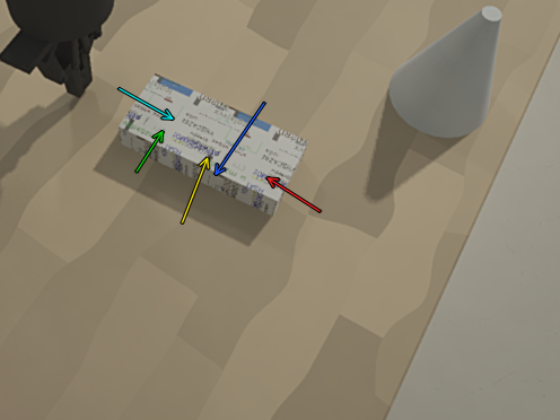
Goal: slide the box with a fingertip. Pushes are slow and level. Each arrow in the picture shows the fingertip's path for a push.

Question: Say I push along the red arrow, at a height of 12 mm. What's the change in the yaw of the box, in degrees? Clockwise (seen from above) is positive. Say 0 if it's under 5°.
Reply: 0
